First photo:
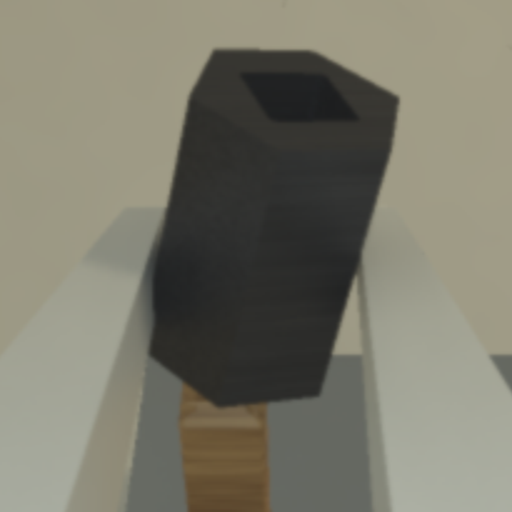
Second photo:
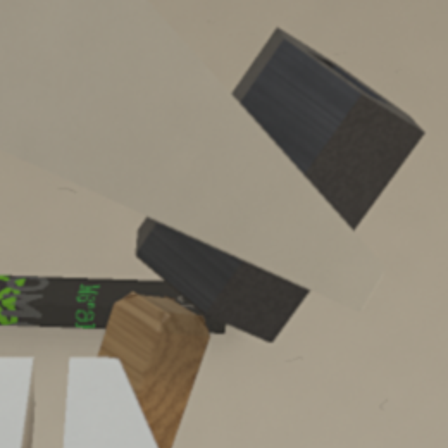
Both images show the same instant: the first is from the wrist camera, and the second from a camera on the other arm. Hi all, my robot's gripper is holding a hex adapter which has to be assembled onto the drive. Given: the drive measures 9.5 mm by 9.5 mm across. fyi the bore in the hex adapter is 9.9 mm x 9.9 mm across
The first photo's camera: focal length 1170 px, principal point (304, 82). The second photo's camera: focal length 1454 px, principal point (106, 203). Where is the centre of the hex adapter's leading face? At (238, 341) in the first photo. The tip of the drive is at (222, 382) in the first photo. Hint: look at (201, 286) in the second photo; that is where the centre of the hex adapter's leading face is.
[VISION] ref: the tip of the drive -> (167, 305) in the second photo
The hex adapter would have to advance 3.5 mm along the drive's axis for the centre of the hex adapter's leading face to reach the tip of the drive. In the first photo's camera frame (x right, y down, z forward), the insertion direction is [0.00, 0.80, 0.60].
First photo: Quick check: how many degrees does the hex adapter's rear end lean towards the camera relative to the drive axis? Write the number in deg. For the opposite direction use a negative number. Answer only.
-9
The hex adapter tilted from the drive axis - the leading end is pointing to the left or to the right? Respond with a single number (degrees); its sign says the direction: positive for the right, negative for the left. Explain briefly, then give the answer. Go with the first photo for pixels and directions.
Leading end at (238, 341)
30 mm back along its center line: (294, 112)
If it were straight, that would be at (228, 134)
The difference has a component of 69.4 px to the right
At about 10.05 px/mm, that's 69.4 / 10.05 = 6.9 mm
Its rear end leans asin(6.9 / 30) = 13° that way, so its leading end points to the left
So: -13
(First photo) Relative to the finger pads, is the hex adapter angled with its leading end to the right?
no
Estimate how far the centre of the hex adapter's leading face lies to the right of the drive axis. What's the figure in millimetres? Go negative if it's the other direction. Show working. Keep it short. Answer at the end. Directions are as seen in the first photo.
Leading end at (238, 341), drive at (222, 382)
Gap along the axis ≈ 3.5 mm
Pushed straight on, it lands at (239, 361)
Its miss has a component of 18.3 px to the right
Scale that way ≈ 8.83 px/mm
Offset = 18.3 / 8.83 = 2.1 mm
So: 2.1
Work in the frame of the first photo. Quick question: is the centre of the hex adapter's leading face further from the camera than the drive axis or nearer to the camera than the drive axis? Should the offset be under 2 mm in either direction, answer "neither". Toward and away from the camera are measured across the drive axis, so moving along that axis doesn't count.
further
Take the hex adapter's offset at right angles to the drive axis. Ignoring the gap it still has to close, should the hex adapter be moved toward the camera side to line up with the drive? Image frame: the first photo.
Yes
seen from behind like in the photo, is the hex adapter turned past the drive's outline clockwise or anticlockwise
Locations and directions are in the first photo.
anticlockwise
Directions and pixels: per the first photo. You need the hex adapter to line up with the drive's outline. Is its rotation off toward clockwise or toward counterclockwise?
It's off toward counterclockwise.
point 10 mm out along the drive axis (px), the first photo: (218, 321)
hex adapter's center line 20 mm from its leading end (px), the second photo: (293, 157)
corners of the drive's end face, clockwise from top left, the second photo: (126, 291), (170, 296), (208, 319), (164, 314)
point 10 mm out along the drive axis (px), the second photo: (192, 231)
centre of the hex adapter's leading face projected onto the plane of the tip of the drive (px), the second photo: (193, 312)
